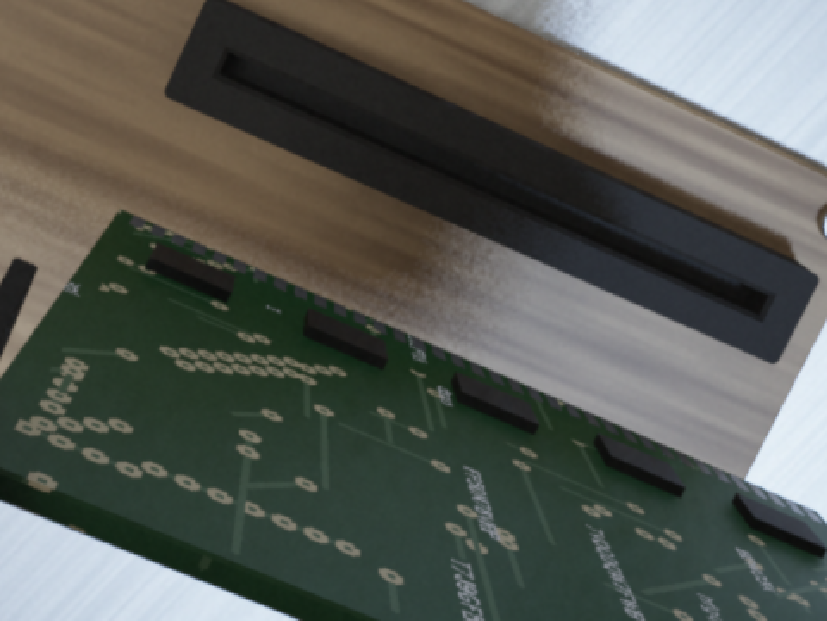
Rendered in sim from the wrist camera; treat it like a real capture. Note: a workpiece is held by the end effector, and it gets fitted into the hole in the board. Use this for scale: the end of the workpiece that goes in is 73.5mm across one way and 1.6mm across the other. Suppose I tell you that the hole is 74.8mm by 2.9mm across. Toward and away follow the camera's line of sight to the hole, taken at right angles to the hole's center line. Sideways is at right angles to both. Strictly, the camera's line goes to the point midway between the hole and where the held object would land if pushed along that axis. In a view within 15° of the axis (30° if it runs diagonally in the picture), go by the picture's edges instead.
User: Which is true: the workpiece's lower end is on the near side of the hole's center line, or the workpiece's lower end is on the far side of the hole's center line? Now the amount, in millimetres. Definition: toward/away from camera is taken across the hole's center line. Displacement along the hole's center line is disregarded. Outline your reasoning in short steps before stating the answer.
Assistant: Leading end at [477, 372], hole at [504, 189]
Gap along the axis ≈ 38.5 mm
Pushed straight in, it lands at [431, 262]
Its miss has a component of 25.7 px to the far side
Scale that way ≈ 7.86 px/mm
Offset = 25.7 / 7.86 = 3.3 mm
=> 3.3 mm to the far side
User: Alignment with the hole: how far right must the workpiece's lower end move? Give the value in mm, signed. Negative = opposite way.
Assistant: 12.2
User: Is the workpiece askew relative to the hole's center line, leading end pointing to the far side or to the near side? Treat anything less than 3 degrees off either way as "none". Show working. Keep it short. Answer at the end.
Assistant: Leading end at [477, 372]
30 mm back along its center line: [527, 503]
If it were straight, that would be at [538, 516]
The difference has a component of 16.3 px to the near side
At about 12.69 px/mm, that's 16.3 / 12.69 = 1.3 mm
Its rear end leans asin(1.3 / 30) = 2° that way, so its leading end points to the far side
=> none
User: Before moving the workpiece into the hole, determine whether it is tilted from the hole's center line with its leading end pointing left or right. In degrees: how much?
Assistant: 0 degrees
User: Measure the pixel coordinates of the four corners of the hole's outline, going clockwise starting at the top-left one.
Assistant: [231, 54], [768, 295], [758, 315], [221, 76]
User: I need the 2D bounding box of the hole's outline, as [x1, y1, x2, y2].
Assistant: [221, 54, 768, 315]
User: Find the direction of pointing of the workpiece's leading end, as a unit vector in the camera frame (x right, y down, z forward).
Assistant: [-0.09, -0.12, 0.99]
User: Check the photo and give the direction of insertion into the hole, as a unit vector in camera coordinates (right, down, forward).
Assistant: [-0.11, -0.16, 0.98]
